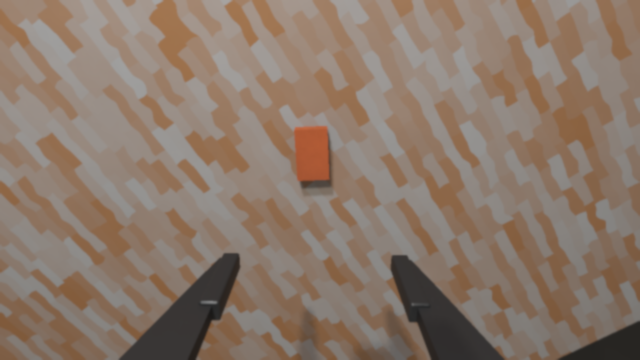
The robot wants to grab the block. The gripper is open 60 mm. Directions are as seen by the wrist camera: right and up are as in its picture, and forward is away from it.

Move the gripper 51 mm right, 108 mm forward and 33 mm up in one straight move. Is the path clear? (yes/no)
yes
